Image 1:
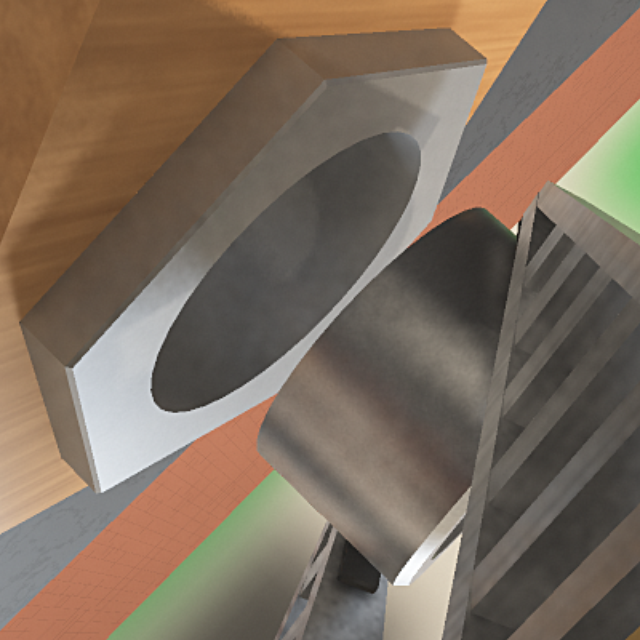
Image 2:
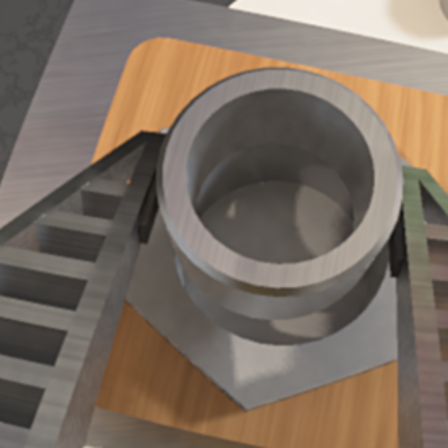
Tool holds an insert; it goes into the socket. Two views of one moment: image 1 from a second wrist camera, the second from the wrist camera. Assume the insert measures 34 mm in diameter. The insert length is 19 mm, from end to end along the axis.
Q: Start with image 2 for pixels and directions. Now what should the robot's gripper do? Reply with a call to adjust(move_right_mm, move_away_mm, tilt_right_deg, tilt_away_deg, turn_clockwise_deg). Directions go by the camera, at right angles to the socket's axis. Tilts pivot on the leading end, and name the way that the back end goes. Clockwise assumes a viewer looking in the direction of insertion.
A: adjust(1.8, 0.0, 0, 0, 0)
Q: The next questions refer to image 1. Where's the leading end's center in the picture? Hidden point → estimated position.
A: (379, 334)
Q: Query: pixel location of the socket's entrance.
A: (296, 276)
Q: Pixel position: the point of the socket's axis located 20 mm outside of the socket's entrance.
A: (433, 402)
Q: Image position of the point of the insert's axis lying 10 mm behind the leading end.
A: (450, 399)
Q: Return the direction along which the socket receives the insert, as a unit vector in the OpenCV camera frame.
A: [-0.74, -0.65, 0.18]
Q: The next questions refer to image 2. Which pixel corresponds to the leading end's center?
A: (274, 216)
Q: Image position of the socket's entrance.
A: (282, 237)
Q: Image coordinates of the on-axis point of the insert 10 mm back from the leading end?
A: (277, 195)
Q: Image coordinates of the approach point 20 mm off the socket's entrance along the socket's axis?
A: (289, 199)
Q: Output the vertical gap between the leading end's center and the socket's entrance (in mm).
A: 11.2
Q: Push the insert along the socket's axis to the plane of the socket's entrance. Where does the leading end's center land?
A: (272, 235)
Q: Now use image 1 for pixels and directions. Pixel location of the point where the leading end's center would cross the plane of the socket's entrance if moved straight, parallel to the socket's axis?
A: (303, 264)
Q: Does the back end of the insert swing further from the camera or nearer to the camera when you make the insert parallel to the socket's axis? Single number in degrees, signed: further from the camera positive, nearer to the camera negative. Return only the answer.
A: 0.2
